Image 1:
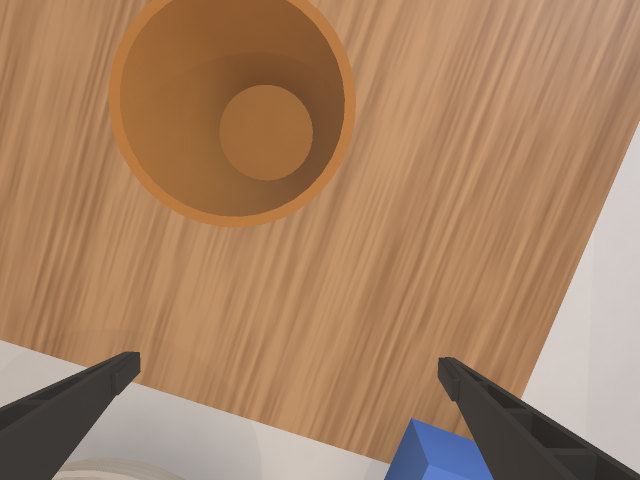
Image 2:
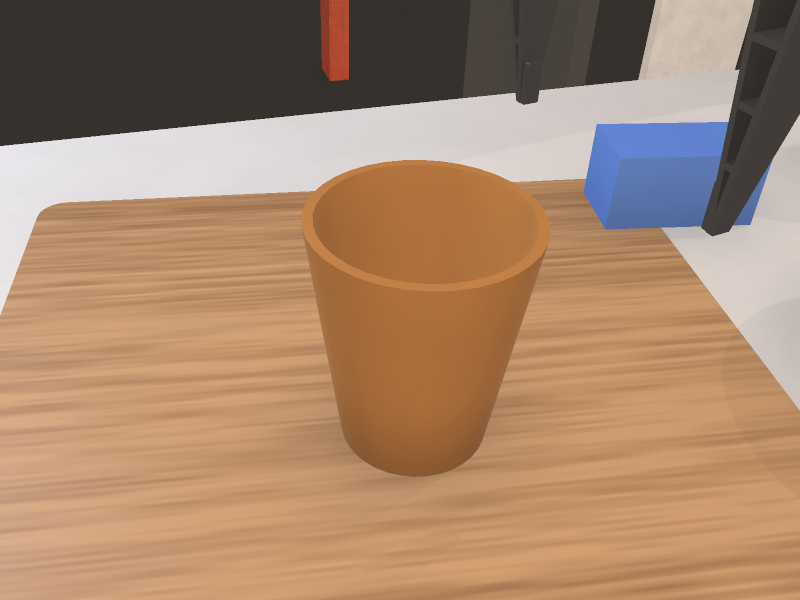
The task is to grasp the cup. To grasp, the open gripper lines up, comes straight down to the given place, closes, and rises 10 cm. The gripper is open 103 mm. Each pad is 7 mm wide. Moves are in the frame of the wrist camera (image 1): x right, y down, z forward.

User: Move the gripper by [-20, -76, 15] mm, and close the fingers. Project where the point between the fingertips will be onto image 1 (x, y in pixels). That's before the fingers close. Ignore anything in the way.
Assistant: [240, 155]

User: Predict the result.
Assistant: It's held firmly, and lifts cleanly.
